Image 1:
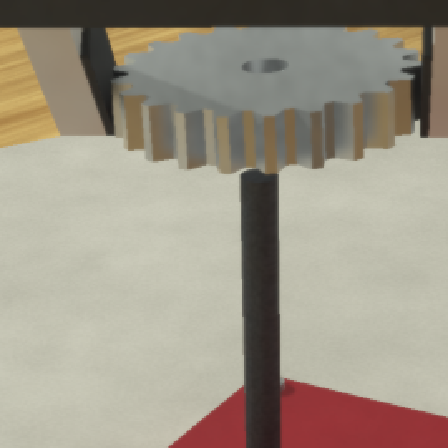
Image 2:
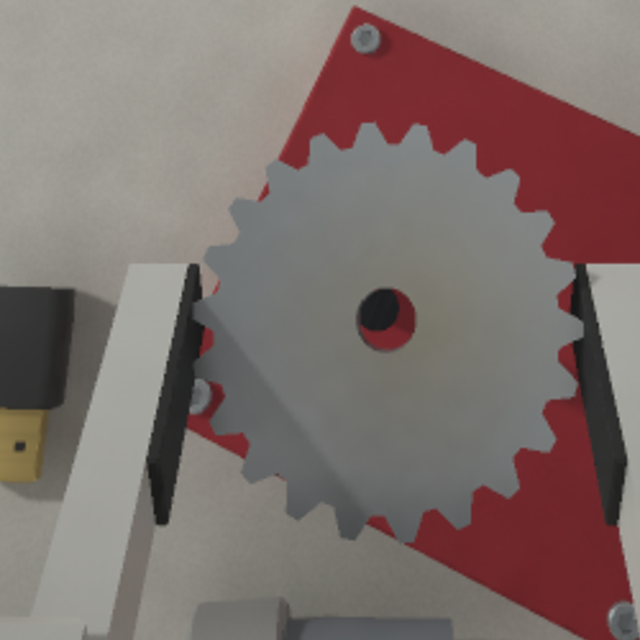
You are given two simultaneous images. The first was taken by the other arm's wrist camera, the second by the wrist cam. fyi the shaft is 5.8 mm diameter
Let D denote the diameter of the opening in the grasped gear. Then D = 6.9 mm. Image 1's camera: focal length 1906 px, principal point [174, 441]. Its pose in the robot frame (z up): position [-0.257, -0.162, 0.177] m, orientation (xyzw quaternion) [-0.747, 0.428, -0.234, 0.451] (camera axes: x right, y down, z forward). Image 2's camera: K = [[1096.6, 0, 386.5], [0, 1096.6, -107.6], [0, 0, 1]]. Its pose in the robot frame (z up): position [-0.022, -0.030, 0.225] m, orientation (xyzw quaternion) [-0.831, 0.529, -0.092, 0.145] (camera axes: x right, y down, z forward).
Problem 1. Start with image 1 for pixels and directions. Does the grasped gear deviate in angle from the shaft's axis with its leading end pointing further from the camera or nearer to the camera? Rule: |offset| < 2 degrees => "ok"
ok
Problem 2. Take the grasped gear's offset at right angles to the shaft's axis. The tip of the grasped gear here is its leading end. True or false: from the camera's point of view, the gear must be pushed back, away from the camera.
True
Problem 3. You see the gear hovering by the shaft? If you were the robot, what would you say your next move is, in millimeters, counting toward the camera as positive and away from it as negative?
-1.2 mm
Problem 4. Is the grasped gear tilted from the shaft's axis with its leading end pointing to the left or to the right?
Right
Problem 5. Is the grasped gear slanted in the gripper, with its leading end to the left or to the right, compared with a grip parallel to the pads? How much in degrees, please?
Right, 2 degrees
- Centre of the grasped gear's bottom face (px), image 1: [267, 119]
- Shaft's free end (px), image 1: [259, 175]
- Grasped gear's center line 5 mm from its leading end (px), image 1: [265, 86]
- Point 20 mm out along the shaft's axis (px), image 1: [256, 43]
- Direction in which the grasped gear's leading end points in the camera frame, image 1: [0.06, 0.88, 0.47]
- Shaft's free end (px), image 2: [376, 307]
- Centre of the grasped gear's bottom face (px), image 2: [388, 318]
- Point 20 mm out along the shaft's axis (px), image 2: [375, 311]
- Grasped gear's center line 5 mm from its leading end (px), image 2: [386, 319]
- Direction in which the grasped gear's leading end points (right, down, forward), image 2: [0.03, 0.35, 0.94]
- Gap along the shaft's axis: 9.0 mm
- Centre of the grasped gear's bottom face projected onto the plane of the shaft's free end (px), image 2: [388, 316]
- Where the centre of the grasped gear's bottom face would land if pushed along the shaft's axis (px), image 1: [268, 177]
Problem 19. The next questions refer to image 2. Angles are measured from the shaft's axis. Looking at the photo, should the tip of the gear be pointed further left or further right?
It should be pointed further left.
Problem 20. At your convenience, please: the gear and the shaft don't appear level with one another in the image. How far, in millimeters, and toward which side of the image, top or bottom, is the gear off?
Toward the bottom, 1.1 mm
